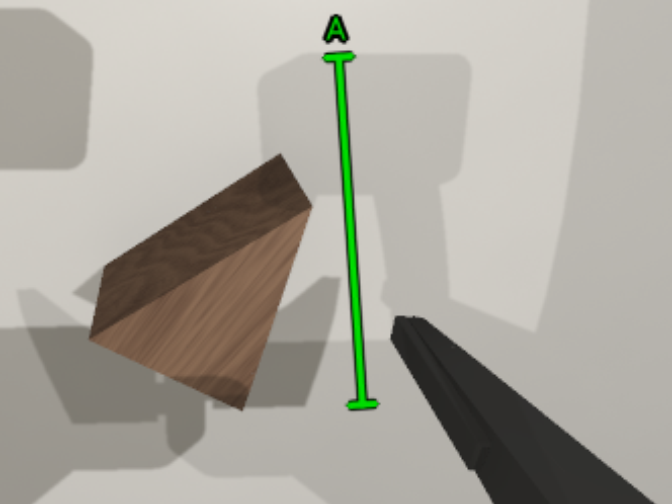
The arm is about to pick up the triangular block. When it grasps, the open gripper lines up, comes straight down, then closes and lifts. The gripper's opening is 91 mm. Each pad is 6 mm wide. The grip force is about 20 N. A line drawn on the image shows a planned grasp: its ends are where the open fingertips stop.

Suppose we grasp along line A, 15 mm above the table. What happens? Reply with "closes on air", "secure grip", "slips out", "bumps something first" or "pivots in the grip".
closes on air
